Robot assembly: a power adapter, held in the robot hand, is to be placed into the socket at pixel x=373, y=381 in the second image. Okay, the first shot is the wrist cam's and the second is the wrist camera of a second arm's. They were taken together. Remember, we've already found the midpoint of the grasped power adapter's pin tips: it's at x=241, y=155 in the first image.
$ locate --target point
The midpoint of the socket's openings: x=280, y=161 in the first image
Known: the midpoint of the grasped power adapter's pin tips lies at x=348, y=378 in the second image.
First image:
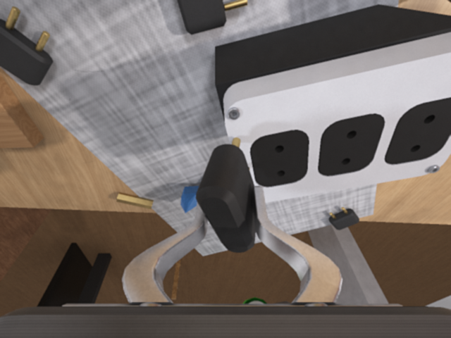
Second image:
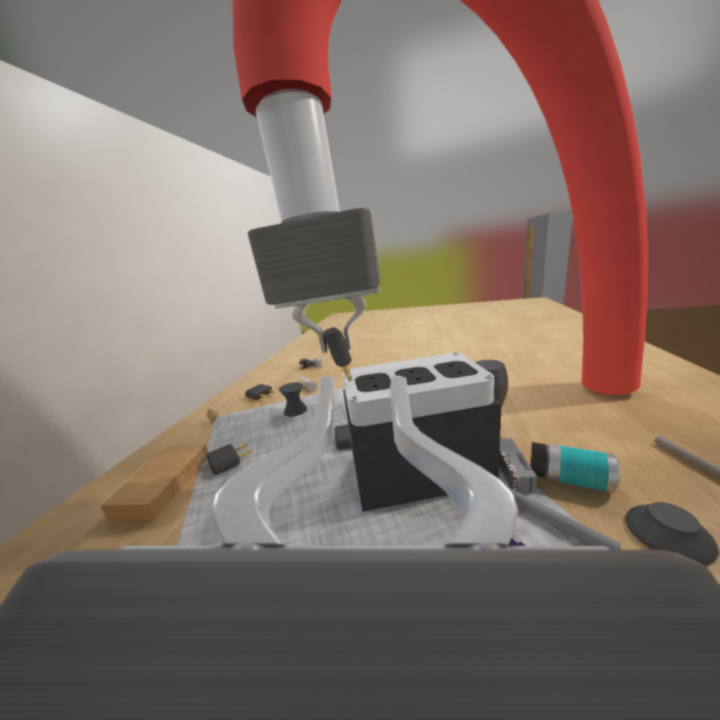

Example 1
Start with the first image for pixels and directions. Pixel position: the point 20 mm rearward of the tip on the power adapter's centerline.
x=236, y=179

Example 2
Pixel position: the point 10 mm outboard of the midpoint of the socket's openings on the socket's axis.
x=284, y=173

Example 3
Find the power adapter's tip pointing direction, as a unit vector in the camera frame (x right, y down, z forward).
[0.17, -0.65, 0.74]

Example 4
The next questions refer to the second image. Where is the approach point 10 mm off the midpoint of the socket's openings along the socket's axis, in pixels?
x=372, y=371

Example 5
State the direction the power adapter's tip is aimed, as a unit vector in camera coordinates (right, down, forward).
[0.32, 0.91, 0.28]

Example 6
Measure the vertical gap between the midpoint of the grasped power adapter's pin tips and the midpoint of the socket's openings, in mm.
2

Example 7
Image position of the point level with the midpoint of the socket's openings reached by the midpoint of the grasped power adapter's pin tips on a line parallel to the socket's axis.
x=349, y=380

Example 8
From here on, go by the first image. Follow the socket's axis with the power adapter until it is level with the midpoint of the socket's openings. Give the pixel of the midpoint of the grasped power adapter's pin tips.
x=241, y=152

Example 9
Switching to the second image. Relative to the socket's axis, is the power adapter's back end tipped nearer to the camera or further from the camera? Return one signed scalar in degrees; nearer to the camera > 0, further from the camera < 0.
-3

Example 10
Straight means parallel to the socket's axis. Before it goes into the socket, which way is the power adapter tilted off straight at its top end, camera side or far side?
Far side

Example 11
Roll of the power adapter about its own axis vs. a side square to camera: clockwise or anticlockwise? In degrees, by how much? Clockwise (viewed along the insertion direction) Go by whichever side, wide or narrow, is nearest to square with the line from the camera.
4° anticlockwise

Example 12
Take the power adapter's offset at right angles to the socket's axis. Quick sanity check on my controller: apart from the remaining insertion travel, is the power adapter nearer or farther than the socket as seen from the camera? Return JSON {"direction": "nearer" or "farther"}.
{"direction": "farther"}

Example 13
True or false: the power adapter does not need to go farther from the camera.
True

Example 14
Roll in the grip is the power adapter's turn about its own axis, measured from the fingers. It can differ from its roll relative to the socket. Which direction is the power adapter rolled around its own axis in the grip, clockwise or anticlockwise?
Anticlockwise

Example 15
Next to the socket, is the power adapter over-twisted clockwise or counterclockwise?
counterclockwise

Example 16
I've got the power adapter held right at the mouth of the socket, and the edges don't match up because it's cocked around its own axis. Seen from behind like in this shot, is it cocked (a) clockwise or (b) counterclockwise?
b

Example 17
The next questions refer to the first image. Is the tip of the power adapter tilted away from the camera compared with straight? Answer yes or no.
yes

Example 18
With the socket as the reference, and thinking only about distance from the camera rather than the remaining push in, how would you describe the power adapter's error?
Closer to the camera than the target
